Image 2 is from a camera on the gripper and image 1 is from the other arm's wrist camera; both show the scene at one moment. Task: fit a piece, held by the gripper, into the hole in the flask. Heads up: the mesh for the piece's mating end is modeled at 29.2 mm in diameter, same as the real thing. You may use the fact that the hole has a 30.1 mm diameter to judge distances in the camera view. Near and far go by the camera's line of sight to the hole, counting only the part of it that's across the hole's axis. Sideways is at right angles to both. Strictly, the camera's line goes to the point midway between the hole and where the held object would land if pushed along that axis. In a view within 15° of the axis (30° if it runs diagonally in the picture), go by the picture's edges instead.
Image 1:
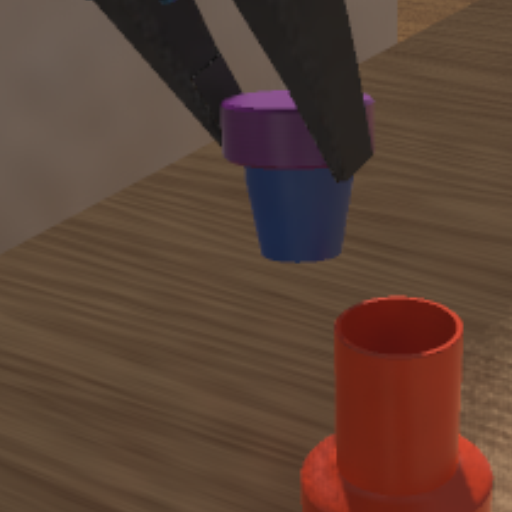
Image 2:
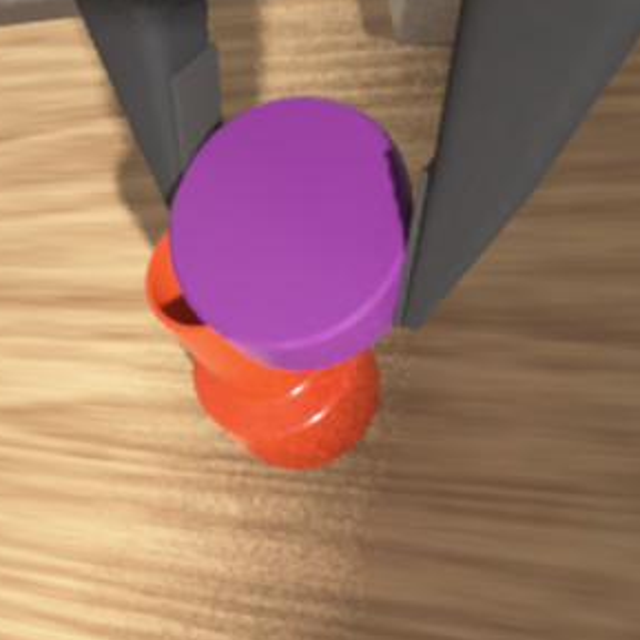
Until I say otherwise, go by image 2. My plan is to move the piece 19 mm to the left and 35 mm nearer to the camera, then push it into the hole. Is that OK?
Not yet. That move goes the wrong way. Swing the piece's tail end 11° further from the camera, pivoting on its leading end. Shift the piece 19 mm to the left and 35 mm further from the camera. Then slide it straight in.
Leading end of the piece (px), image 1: (301,252)
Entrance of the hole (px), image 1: (398,325)
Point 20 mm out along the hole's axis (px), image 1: (399,255)
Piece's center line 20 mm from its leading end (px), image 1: (299,180)
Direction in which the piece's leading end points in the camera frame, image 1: [0.02, 0.95, 0.33]
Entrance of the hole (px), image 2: (206,268)
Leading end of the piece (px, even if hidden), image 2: (335,308)
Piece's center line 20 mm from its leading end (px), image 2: (314,272)
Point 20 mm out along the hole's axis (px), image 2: (166,217)
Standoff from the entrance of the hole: 7 mm
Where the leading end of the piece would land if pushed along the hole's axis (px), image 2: (343,323)
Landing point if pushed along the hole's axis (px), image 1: (302,274)
